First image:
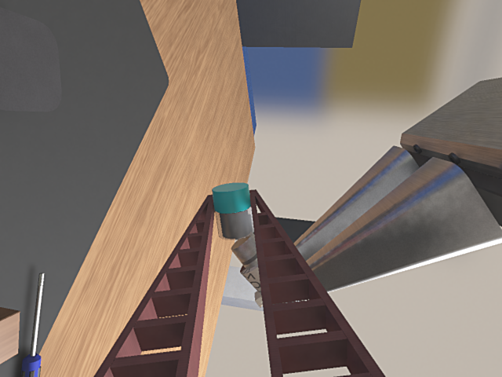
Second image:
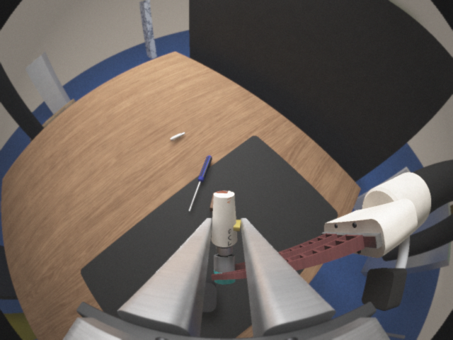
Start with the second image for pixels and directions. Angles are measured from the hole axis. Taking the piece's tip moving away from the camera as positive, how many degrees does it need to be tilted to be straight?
-31°
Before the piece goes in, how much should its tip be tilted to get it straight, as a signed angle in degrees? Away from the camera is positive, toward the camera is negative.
-31°
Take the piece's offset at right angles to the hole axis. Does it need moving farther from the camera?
Yes.
